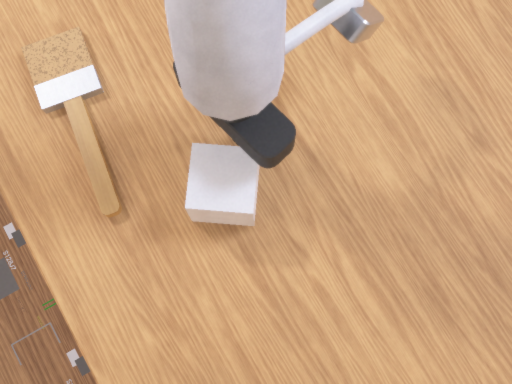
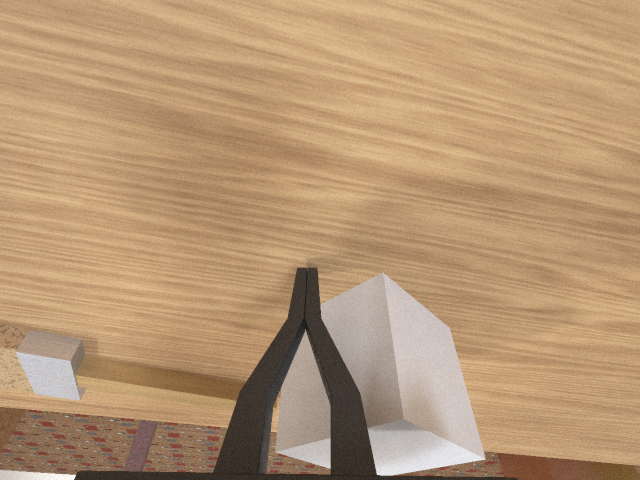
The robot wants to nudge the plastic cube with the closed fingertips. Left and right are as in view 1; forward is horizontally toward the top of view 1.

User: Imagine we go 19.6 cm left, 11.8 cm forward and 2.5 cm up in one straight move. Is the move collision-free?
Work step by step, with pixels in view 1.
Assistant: Path of the gripper's tip: [238, 139] to [38, 17]
Height above the table: 0.4 cm to 2.9 cm
Nothing is in the way.
Answer: Yes
